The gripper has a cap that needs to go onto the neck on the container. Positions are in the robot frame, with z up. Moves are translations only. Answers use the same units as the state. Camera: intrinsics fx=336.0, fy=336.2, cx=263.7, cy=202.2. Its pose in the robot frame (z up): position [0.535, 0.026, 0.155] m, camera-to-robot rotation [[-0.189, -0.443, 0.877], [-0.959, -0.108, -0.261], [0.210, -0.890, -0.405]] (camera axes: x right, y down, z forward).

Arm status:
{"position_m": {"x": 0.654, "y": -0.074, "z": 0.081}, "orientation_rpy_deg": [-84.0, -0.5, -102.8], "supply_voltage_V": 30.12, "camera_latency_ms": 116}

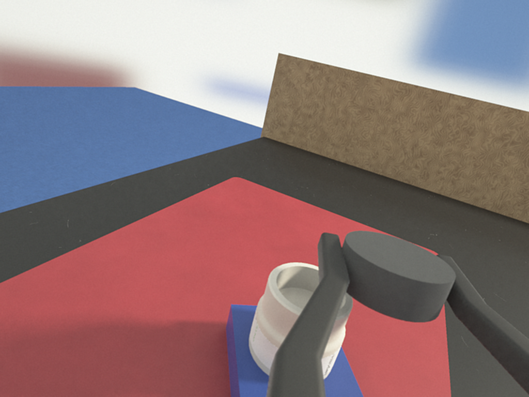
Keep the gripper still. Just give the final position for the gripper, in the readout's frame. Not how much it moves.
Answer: {"x": 0.654, "y": -0.074, "z": 0.081}
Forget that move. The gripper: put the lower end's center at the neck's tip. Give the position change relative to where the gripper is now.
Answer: {"x": 0.016, "y": 0.027, "z": -0.015}
